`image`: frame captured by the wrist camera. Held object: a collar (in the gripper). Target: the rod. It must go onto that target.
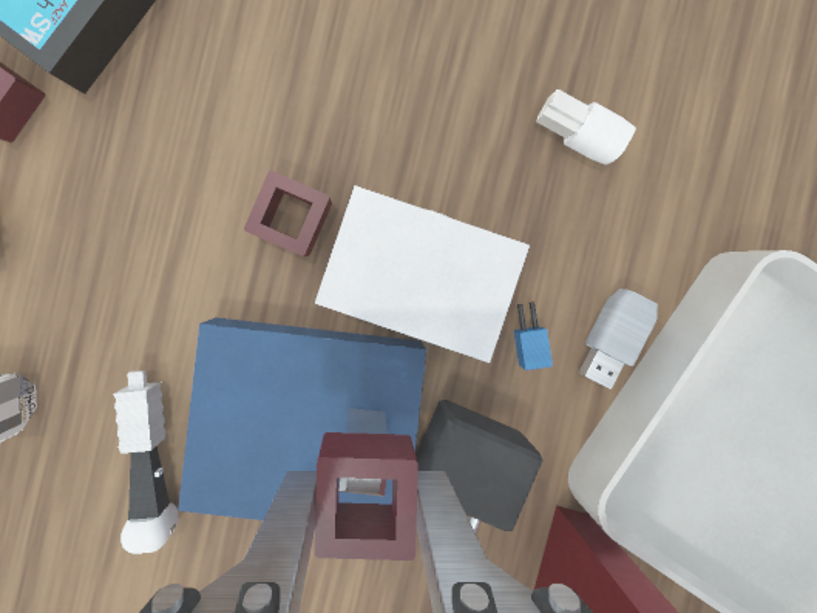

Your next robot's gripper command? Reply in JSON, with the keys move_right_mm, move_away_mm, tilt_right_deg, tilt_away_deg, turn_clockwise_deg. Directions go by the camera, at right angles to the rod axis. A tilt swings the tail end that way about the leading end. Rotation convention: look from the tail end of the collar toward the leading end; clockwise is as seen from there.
{"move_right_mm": -0.5, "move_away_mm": -0.2, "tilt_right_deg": 0, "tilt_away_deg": 0, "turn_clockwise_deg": 5}

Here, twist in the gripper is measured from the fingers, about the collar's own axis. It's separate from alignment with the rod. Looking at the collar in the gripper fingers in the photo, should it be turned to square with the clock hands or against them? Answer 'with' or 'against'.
against
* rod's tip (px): (364, 475)
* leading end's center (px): (366, 476)
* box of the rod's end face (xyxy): [346, 457, 382, 493]
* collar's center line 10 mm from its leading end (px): (366, 501)
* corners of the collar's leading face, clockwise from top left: (323, 431), (411, 434), (408, 522), (320, 519)
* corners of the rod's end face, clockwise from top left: (349, 457), (382, 460), (379, 493), (346, 490)
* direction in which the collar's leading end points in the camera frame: [0.00, 0.00, 1.00]
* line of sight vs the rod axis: 33°
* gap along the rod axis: 0 mm
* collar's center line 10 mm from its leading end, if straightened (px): (366, 501)
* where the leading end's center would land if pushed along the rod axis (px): (366, 476)
